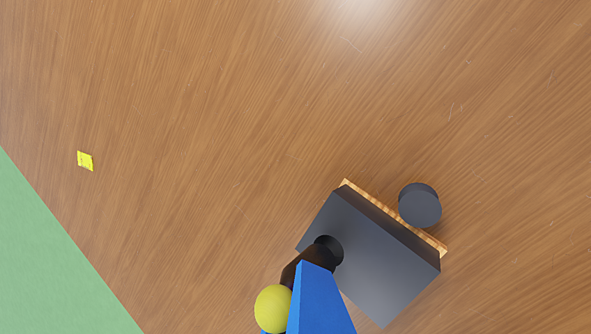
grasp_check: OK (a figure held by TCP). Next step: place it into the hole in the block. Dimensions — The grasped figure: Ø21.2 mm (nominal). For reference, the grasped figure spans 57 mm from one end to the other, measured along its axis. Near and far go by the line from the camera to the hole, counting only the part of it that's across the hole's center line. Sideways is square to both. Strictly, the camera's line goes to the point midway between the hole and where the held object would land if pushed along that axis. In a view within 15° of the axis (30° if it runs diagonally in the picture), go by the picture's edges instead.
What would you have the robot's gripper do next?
It's lined up and straight, so guide it straight in.

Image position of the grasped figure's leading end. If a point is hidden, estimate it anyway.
[320, 259]

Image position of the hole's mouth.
[327, 251]

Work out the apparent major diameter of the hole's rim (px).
35 px

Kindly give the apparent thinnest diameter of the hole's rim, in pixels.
28 px

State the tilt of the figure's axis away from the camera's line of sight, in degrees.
36 degrees

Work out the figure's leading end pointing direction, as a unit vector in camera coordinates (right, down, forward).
[0.49, -0.11, 0.86]

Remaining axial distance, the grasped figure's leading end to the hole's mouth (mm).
12.9 mm

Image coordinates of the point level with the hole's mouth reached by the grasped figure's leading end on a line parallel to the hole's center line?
[328, 251]
